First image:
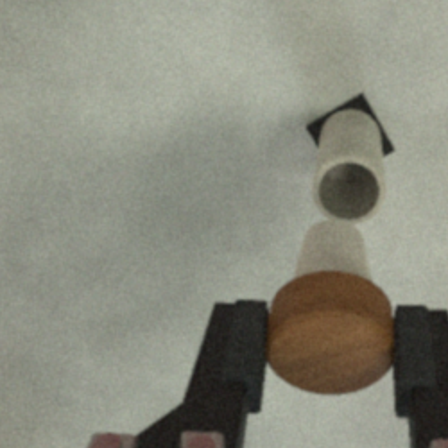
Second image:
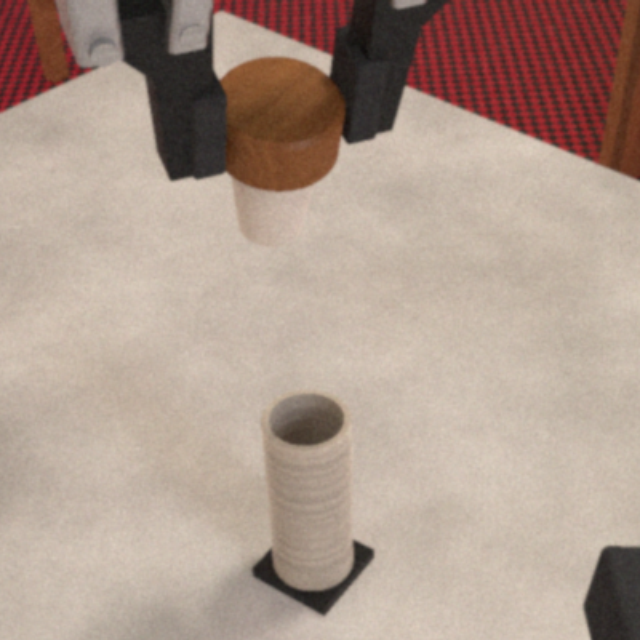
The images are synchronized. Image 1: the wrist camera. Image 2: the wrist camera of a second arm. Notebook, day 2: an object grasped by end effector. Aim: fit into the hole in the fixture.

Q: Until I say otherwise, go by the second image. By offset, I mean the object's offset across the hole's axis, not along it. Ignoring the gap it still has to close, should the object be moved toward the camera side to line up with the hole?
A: Yes
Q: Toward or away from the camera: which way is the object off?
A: Away from the camera
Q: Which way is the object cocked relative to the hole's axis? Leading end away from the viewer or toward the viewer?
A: away
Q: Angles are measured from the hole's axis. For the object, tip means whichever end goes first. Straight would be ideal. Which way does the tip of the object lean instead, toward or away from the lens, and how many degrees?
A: Away from the lens, 14°
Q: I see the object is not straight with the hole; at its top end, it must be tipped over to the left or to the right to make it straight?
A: It must be tipped to the left.
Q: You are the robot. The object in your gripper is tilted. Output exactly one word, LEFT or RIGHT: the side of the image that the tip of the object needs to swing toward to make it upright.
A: RIGHT
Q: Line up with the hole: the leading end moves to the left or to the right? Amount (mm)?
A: right, 5.7 mm
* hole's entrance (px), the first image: [349, 191]
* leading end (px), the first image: [333, 243]
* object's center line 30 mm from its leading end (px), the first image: [330, 342]
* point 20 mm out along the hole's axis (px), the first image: [348, 217]
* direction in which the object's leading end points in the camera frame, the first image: [0.01, -0.69, 0.73]
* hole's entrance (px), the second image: [306, 419]
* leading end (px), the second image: [270, 222]
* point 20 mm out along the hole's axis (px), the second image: [303, 358]
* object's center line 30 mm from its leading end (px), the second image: [278, 116]
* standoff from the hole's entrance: 54.1 mm
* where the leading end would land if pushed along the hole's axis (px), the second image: [282, 403]
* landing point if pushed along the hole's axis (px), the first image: [339, 167]
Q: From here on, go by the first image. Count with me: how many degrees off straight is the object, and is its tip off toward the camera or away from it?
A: 16 degrees, toward the camera.
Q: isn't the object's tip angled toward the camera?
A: yes
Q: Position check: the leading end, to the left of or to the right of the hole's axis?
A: left
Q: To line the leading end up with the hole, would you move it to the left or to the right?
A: right
